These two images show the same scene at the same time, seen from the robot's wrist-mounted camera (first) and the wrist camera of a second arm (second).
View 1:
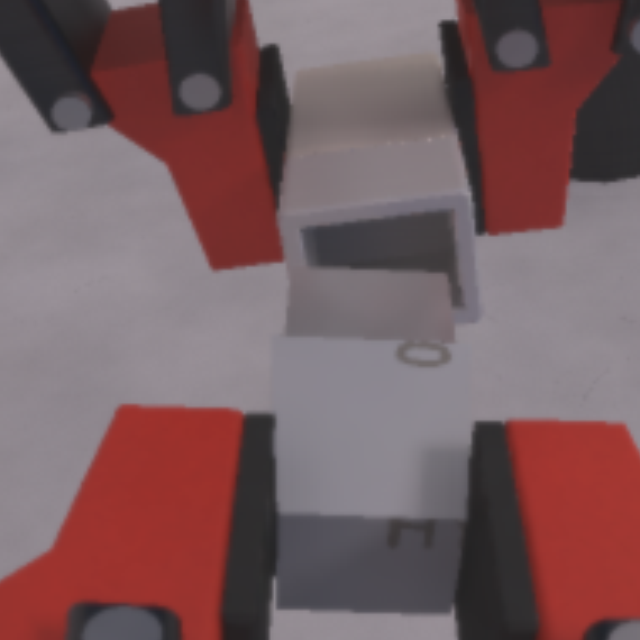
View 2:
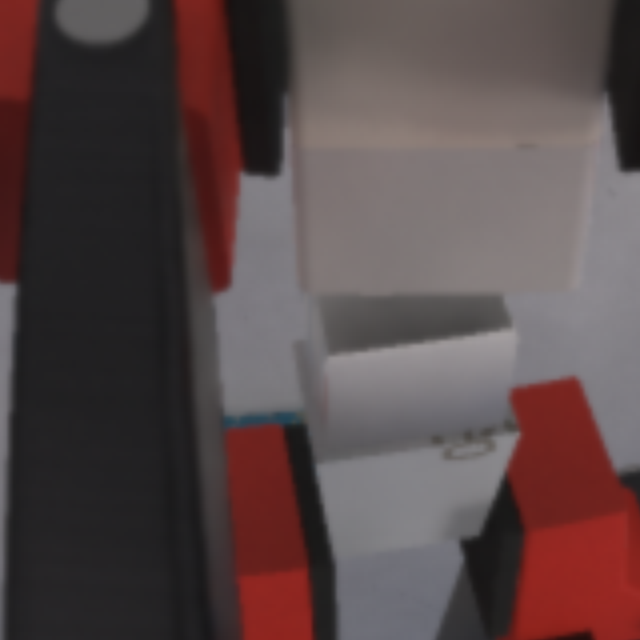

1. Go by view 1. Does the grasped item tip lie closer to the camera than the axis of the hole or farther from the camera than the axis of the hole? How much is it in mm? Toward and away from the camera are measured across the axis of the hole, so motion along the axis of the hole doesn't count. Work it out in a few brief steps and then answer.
View 1: tip at [366, 314], hole at [383, 270]
View 2: tip at [408, 291], hole at [436, 218]
Let g be the gap along the axis, d the offset away from view 1's camera, and s the offset to the right in view 1
s ≈ -2.0 mm
In view 1 it looks 4.4 mm out along the axis: 0.47 g + 0.88 d + 0.01 s = 4.4
In view 2 it looks 6.1 mm out along the axis: 0.7 g - 0.71 d - 0.11 s = 6.1
Solving: g = 8.8 mm, d = 0.3 mm
Answer: farther, 0.3 mm
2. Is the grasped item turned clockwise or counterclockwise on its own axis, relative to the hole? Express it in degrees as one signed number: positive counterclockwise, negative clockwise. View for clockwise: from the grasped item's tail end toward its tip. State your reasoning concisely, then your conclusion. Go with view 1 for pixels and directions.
Across its tip, its midline runs from [293, 311] to [438, 317]
Matched to the hole, that would run from [294, 323] to [438, 306]
So it's rolled about 11° clockwise
Answer: -11
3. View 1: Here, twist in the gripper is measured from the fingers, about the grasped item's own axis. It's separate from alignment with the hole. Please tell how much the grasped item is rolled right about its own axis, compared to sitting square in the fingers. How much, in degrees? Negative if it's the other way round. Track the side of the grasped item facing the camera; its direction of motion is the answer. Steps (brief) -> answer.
Across its tip, its midline runs from [293, 311] to [438, 317]
Square in the fingers, that would run from [293, 311] to [438, 317]
So it's rolled about 0°
Answer: 0
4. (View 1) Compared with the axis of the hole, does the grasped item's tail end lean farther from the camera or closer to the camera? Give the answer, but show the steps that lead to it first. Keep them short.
If it were straight, the grasped item would be seen about 30° from end-on
It's seen about 34° from end-on
Its tail end leans 34 - 30 = 4° farther from the camera, so its tip points closer to the camera
Answer: farther
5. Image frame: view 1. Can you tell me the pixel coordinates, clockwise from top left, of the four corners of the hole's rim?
[299, 230], [452, 210], [463, 309], [317, 326]
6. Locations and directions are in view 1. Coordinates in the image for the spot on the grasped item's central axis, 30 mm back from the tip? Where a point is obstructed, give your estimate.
[368, 522]
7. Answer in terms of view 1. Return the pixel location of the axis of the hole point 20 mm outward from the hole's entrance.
[389, 373]
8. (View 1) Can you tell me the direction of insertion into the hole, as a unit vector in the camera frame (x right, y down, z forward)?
[0.02, -0.57, 0.82]
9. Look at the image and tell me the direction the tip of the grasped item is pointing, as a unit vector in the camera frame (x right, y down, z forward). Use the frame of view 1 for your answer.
[0.03, -0.61, 0.79]
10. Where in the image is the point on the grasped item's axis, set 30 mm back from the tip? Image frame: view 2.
[397, 478]
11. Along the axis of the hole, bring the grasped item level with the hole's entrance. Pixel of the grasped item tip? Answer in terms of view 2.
[410, 217]
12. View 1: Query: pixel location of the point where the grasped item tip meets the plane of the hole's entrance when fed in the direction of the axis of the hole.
[365, 273]
